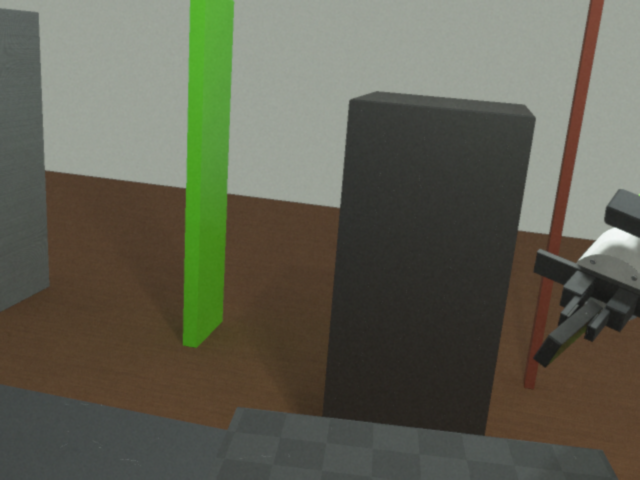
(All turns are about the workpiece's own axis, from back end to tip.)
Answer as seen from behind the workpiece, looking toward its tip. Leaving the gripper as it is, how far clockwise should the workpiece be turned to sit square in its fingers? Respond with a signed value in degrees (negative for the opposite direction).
13
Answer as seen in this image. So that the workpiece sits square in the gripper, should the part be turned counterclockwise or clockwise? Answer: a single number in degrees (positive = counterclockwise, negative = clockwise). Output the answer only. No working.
13
